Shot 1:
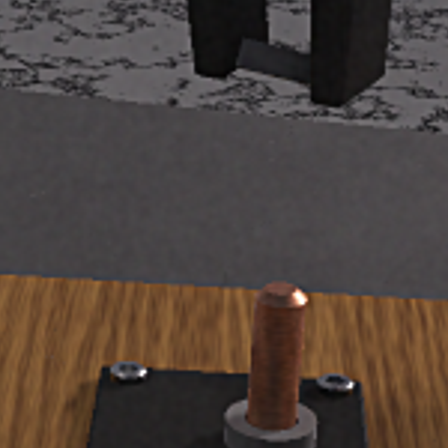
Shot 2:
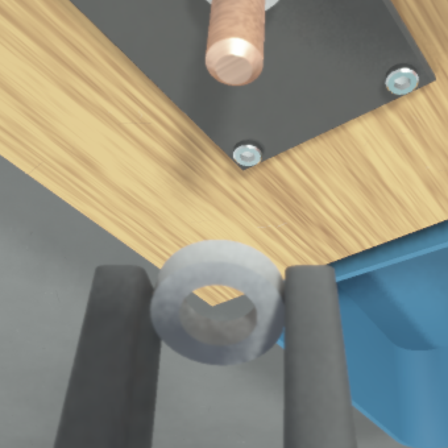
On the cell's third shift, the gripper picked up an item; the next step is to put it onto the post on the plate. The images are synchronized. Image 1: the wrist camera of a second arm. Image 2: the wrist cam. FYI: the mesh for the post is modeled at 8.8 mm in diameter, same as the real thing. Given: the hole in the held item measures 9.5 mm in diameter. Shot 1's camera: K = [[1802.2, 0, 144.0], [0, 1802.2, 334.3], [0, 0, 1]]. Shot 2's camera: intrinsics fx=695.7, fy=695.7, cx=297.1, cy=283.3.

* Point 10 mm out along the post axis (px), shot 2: (230, 115)
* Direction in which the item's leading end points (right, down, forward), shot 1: [-0.23, 0.96, 0.17]

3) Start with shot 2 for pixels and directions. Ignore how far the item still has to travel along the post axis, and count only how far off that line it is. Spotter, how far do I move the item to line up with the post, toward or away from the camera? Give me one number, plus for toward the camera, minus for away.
+4 mm

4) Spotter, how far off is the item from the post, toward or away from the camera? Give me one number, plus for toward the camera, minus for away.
-4 mm
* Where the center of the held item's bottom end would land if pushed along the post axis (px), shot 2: (235, 89)
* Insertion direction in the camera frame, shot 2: [0.00, -0.83, 0.56]
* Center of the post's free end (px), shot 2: (233, 69)
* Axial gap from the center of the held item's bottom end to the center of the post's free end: 38 mm
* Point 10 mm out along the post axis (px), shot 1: (285, 234)
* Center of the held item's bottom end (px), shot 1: (285, 79)
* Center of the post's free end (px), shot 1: (281, 288)
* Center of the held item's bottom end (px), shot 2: (221, 292)
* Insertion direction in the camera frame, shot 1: [-0.04, 0.90, 0.42]

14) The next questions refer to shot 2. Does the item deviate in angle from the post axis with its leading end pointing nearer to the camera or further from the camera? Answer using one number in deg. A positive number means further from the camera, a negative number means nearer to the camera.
19

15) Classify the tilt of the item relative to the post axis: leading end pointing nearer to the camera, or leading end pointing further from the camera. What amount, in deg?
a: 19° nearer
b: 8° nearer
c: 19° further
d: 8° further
c
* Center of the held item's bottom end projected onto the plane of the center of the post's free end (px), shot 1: (269, 295)

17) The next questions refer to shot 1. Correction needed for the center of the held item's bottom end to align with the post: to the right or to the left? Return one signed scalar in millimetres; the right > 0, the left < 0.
2

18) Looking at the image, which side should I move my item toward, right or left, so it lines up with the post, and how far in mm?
Right, 2 mm

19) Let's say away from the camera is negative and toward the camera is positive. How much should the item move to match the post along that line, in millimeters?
-3 mm

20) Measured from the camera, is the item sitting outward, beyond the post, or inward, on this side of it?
Inward
